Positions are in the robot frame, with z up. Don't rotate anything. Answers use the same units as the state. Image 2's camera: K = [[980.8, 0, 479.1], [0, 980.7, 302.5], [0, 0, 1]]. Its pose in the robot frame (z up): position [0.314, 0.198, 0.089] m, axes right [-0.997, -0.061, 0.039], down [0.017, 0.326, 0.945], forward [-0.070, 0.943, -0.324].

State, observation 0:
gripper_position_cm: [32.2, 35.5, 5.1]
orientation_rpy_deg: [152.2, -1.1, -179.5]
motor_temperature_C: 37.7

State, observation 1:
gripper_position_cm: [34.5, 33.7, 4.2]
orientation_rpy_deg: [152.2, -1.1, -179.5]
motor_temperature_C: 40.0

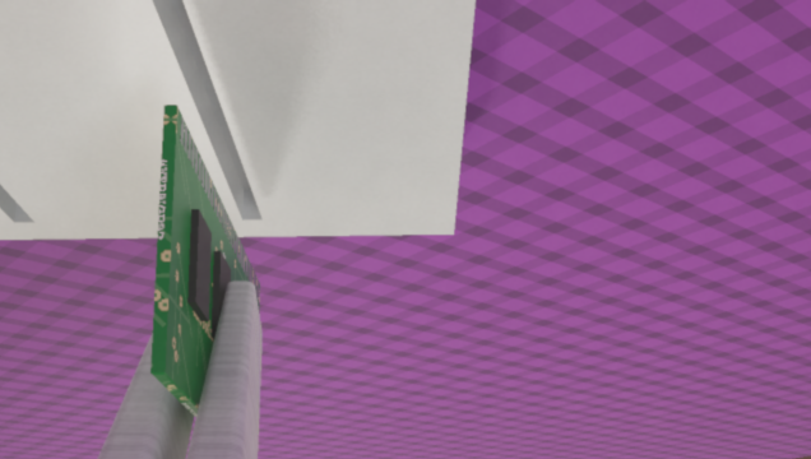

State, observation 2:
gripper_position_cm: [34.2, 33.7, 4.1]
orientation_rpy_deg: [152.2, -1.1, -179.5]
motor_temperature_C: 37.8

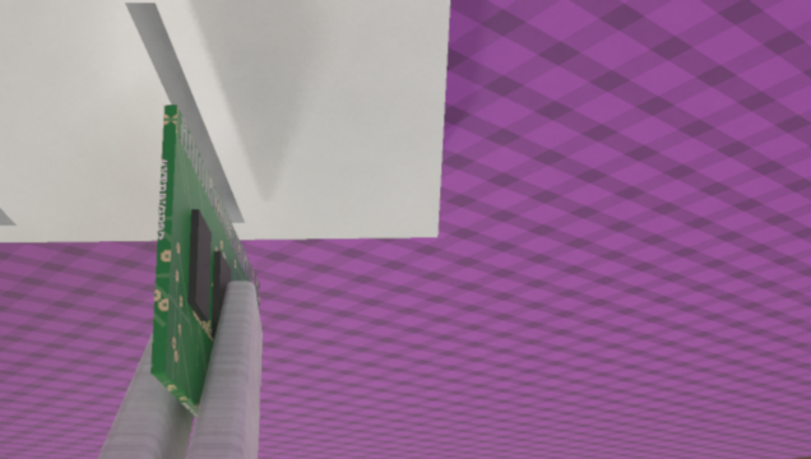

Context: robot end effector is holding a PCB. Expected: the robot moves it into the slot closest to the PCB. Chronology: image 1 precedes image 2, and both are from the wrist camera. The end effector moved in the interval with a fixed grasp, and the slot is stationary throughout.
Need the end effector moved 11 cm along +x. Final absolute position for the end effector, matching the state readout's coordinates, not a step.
[45.2, 33.7, 4.1]
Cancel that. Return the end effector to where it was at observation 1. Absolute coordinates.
[34.5, 33.7, 4.2]
